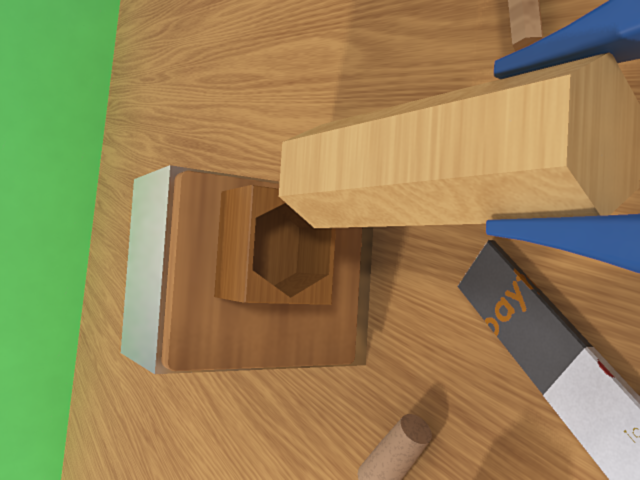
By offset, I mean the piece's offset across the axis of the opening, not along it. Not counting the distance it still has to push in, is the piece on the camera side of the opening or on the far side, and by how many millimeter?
On the far side, 5 mm.

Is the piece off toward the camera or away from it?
away

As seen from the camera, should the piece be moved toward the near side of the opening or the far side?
near

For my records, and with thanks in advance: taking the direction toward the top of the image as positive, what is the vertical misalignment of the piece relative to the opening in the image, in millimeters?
+22 mm

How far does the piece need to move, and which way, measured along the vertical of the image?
22 mm toward the bottom

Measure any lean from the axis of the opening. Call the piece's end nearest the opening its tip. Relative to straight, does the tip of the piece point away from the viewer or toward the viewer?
toward

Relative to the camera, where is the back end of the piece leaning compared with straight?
Away from the camera
